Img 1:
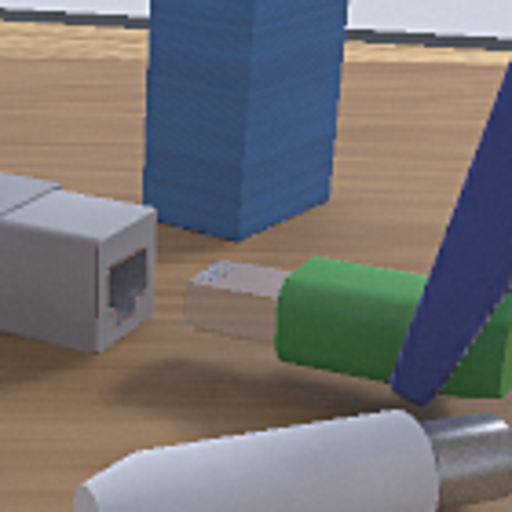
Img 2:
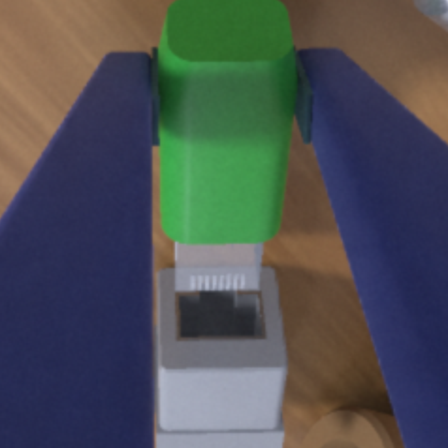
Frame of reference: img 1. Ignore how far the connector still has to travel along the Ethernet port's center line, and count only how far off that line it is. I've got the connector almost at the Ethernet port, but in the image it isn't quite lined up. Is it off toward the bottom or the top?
top
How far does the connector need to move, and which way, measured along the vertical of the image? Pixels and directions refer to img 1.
1 mm toward the bottom
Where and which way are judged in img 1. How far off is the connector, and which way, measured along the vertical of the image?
1 mm toward the top
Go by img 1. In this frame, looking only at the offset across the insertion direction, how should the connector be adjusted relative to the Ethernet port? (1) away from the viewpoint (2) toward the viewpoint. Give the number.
2
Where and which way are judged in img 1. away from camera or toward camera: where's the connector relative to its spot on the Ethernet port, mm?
away from camera, 1 mm
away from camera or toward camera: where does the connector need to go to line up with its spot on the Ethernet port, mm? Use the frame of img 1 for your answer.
toward camera, 1 mm
